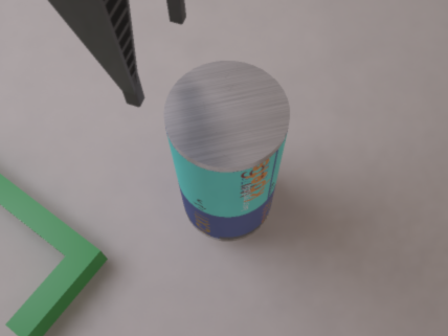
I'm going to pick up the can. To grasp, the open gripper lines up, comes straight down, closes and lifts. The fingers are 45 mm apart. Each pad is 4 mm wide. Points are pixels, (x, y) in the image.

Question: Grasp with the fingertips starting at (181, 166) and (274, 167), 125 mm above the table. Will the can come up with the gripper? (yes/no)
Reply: no
